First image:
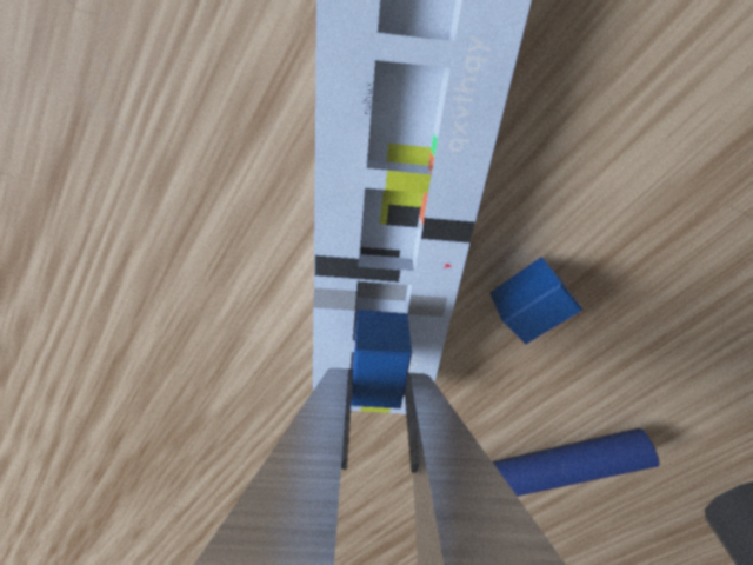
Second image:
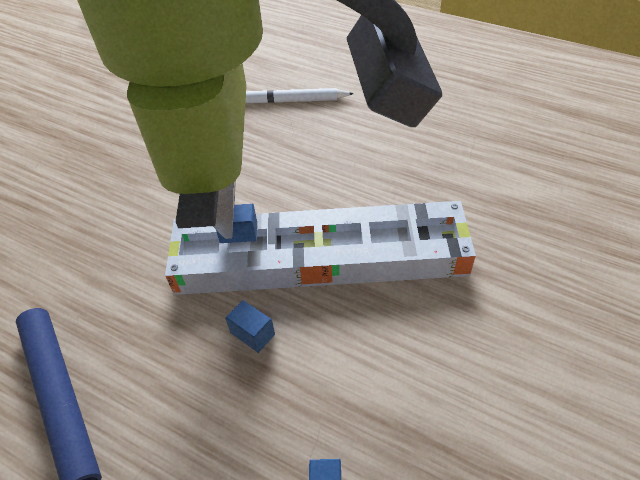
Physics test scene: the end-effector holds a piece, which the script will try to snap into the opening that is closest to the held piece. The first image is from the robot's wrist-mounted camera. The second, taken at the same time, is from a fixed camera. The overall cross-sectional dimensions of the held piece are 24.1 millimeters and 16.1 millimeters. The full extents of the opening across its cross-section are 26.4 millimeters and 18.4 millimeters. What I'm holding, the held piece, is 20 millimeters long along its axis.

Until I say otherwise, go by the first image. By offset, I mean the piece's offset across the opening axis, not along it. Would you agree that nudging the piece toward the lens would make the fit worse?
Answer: No

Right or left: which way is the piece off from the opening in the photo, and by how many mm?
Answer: Left, 0.7 mm
